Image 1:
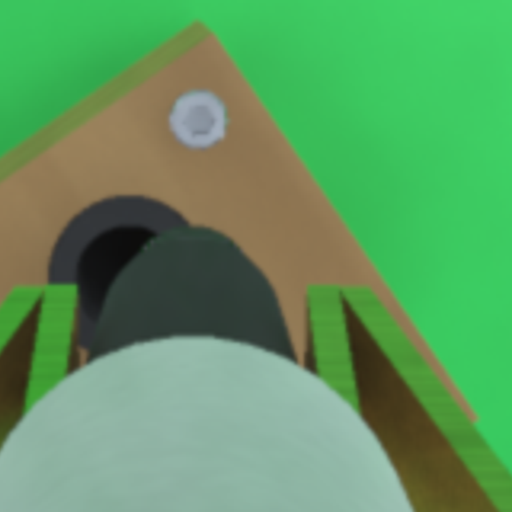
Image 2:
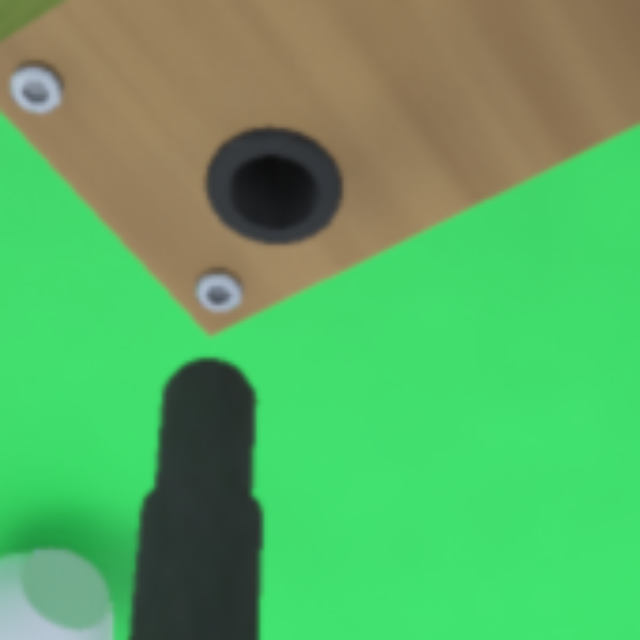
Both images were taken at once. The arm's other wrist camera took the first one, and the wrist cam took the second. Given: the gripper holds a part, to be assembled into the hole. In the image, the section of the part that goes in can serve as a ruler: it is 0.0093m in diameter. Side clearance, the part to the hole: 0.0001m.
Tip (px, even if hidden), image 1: (192, 287)
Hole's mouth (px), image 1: (128, 279)
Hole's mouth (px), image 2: (273, 192)
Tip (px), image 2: (210, 384)
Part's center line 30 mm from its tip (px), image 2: (194, 629)
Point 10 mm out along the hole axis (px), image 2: (267, 255)
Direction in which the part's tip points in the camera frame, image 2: [0.01, -0.83, 0.56]
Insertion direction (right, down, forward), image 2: [0.04, -0.81, 0.59]
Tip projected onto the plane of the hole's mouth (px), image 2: (230, 223)
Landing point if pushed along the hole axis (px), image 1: (181, 230)

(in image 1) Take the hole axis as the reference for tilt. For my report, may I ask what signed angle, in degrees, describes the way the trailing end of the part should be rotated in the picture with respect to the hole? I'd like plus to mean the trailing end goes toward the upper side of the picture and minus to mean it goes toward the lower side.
-2°

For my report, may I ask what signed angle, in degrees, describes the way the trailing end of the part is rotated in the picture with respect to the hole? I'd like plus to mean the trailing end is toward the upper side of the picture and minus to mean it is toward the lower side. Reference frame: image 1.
+2°

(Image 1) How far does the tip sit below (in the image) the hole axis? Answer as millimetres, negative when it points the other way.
-4

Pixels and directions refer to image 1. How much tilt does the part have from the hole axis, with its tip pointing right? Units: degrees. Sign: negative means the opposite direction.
2

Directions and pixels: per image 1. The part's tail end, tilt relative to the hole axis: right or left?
Left

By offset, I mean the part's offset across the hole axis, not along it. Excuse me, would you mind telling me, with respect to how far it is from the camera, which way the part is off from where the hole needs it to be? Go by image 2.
Too far from the camera

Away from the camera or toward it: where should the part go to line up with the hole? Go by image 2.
Toward it
